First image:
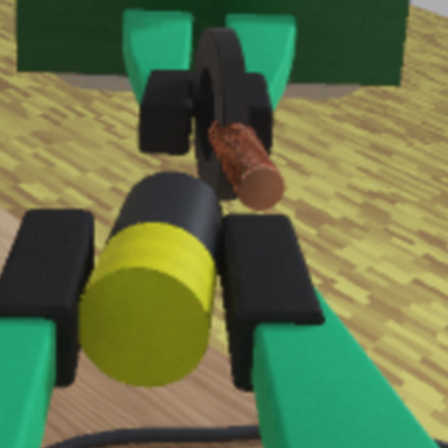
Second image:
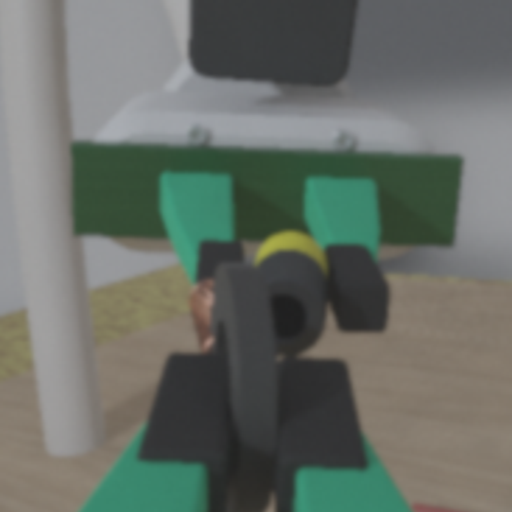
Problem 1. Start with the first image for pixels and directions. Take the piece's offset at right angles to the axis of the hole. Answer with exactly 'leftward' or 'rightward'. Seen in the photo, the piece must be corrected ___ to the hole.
leftward
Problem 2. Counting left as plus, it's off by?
-9.7 mm
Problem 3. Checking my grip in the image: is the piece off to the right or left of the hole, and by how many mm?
Right, 9.7 mm
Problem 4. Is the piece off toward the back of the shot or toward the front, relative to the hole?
Toward the front
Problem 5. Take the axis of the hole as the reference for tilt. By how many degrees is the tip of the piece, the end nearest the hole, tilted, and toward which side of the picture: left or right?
14° to the right
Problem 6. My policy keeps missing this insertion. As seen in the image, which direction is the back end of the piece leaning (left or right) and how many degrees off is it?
Left, 14 degrees
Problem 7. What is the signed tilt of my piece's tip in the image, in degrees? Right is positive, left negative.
14°
